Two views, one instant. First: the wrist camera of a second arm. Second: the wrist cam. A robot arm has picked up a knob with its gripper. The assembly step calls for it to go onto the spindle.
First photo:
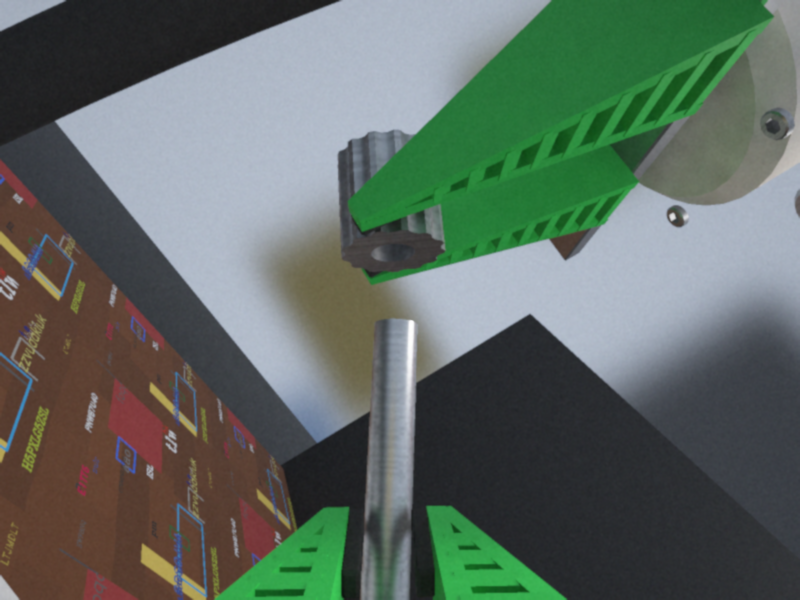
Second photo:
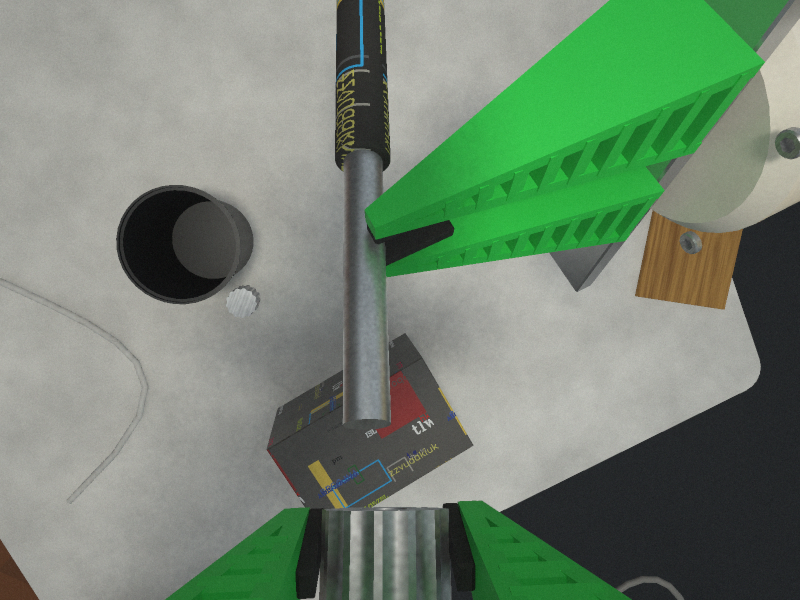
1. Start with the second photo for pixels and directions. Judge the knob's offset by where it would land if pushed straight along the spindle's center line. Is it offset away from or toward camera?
Away
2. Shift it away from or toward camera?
Toward
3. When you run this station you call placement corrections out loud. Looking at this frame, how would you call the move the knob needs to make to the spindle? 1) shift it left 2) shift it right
1
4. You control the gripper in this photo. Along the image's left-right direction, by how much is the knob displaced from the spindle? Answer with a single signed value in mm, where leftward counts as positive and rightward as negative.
-3 mm
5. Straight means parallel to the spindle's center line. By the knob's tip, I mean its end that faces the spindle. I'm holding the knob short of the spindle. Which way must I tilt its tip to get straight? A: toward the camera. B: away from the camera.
B
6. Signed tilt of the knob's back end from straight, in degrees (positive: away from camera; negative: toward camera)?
+6°
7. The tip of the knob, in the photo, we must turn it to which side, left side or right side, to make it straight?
left
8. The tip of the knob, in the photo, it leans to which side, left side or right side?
right
